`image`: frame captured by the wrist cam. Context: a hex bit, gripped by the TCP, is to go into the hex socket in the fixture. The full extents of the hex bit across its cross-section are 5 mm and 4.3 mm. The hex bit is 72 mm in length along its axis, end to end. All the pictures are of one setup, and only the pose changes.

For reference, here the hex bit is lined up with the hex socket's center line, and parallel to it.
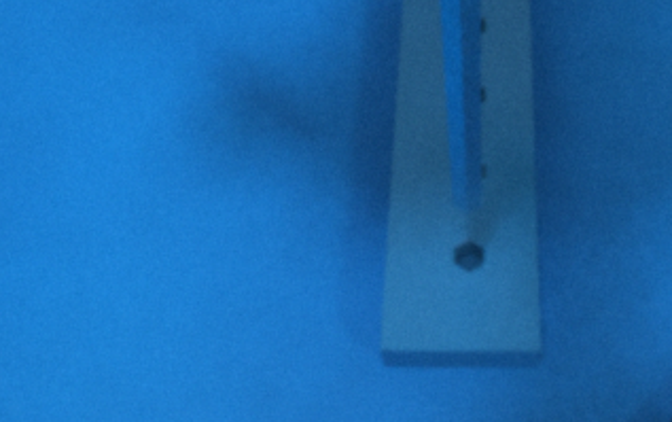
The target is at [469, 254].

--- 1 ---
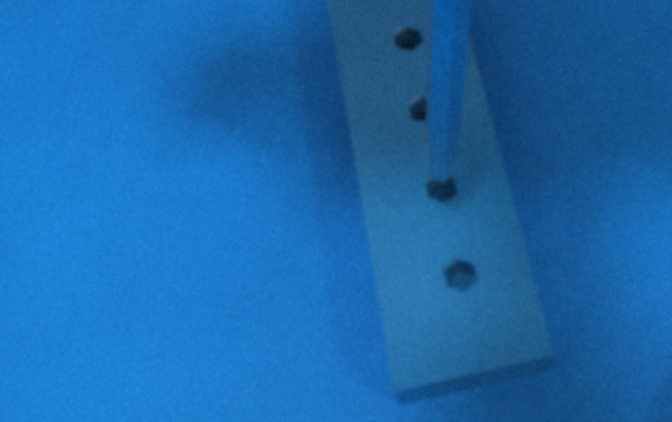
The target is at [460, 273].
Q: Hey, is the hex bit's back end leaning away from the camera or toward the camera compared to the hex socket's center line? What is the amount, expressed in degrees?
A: 4° toward

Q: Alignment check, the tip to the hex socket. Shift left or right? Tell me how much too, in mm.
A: 1.4 mm right

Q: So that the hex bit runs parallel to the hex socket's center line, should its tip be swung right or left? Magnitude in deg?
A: 4° right

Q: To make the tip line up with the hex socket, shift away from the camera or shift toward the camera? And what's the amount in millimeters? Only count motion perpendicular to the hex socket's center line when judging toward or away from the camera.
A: 10.0 mm toward
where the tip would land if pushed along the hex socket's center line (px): [446, 219]
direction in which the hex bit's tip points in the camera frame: [-0.06, 0.49, 0.87]
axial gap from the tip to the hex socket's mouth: 18.7 mm

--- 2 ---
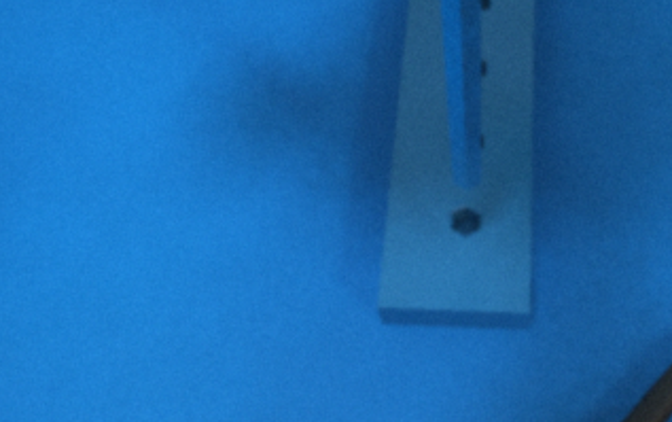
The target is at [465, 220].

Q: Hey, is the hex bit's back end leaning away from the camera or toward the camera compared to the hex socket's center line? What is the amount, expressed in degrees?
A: 3° toward

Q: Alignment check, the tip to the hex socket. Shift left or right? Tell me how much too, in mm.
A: 0.5 mm left

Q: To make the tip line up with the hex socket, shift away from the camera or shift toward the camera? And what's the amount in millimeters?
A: 3.6 mm away
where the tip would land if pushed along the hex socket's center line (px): [469, 239]
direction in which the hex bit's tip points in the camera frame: [0.00, 0.51, 0.86]
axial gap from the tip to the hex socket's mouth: 23.3 mm

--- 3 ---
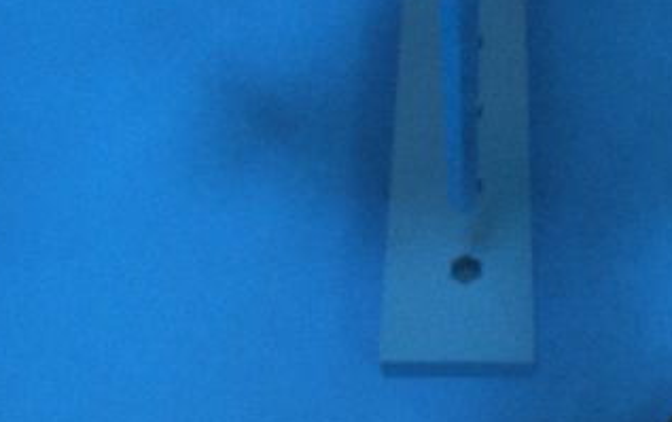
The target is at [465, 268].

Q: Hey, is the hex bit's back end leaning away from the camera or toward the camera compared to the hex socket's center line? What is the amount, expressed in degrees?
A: 0°

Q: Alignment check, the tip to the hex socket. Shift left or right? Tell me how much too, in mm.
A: 0.0 mm

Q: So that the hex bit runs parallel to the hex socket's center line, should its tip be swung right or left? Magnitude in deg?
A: 0°

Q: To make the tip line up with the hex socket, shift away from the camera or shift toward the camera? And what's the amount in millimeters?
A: 0.0 mm
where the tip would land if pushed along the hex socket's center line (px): [465, 268]
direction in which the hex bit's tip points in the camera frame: [-0.01, 0.56, 0.83]
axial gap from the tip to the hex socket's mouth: 25.4 mm
